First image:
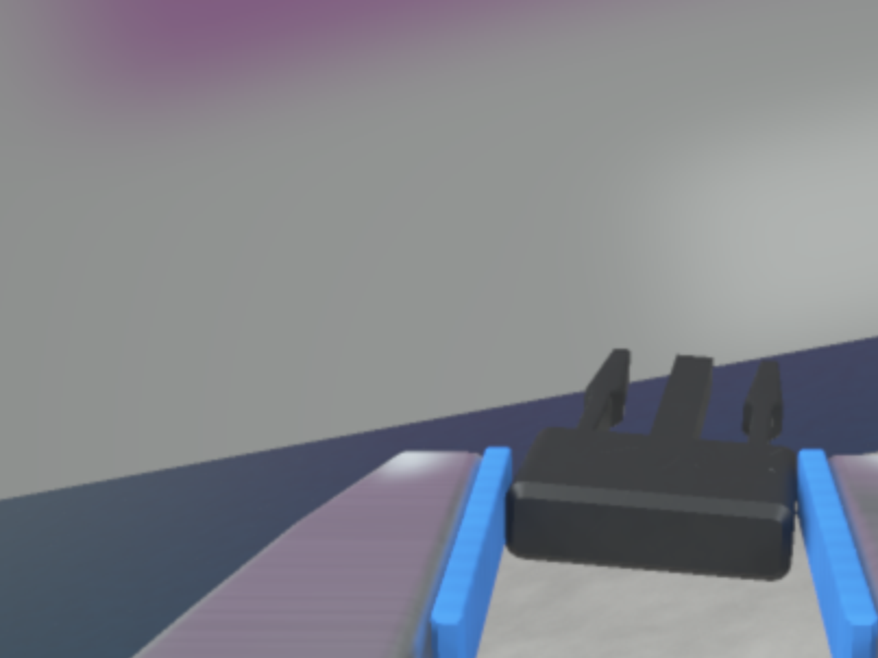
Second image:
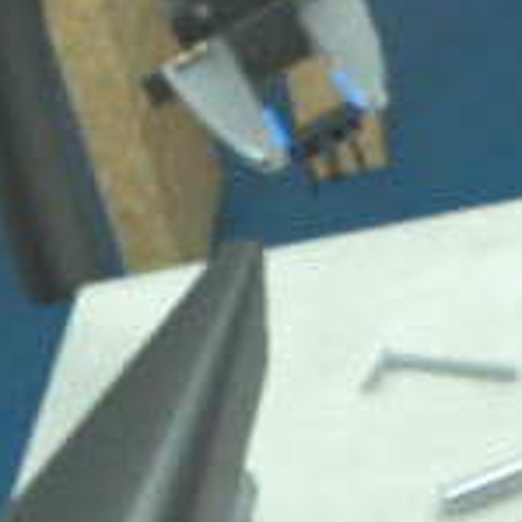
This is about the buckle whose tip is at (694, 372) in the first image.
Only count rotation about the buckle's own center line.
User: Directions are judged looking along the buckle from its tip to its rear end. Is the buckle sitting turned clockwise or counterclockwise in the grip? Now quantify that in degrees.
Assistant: counterclockwise, 2°
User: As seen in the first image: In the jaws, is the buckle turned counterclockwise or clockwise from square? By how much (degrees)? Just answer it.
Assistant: clockwise, 2°
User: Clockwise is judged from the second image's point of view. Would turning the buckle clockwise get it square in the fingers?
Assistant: yes
